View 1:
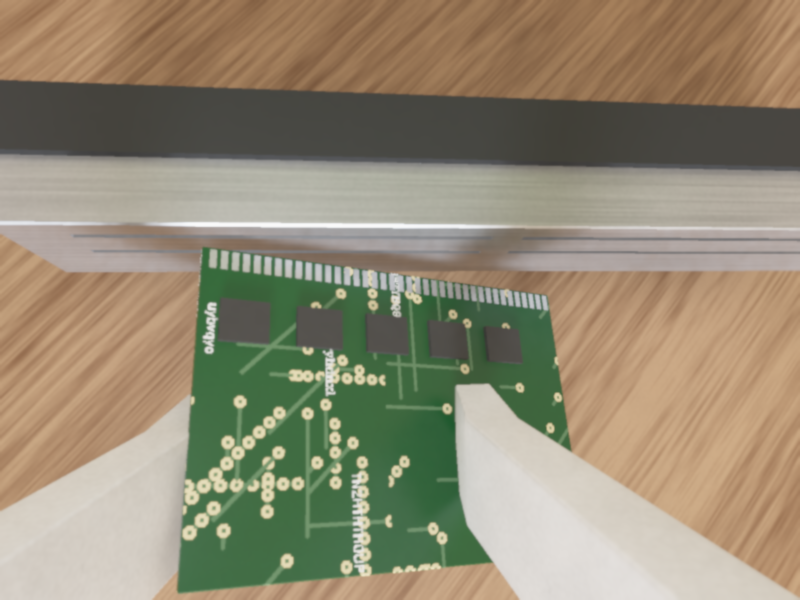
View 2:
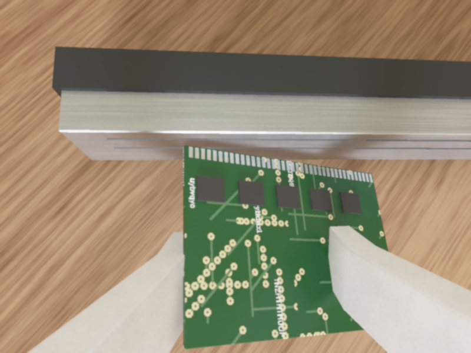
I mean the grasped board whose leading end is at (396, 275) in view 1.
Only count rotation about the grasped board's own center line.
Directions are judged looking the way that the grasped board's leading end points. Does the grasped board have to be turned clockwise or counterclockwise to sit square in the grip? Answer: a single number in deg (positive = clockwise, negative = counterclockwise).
-25
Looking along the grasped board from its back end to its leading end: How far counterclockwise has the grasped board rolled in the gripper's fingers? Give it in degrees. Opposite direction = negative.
-25
